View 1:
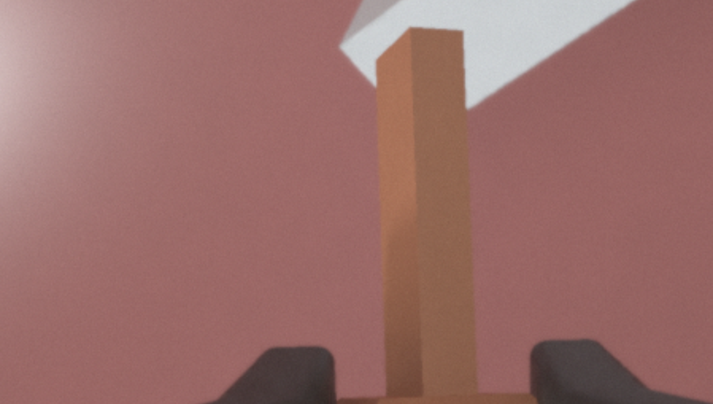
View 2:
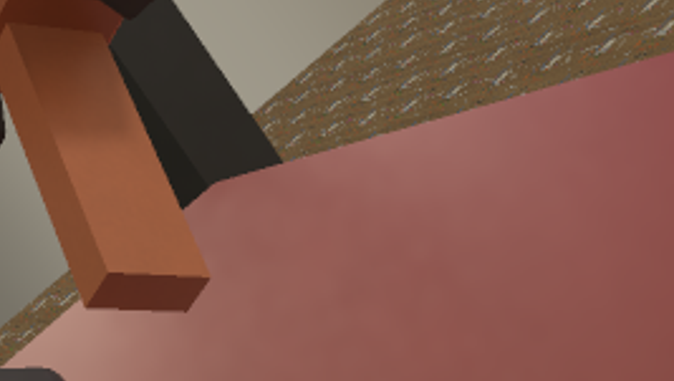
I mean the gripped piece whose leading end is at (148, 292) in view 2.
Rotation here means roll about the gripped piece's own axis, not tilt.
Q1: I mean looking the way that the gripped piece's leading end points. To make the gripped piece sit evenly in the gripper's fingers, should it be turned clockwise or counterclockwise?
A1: counterclockwise
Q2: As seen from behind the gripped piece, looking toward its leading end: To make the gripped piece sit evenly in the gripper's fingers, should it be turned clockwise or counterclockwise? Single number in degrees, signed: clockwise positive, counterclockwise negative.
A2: -19.2
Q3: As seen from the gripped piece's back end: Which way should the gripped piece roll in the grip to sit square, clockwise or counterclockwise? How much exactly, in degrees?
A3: counterclockwise, 19.2°
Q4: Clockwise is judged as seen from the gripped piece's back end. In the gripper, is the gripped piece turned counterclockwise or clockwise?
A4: clockwise
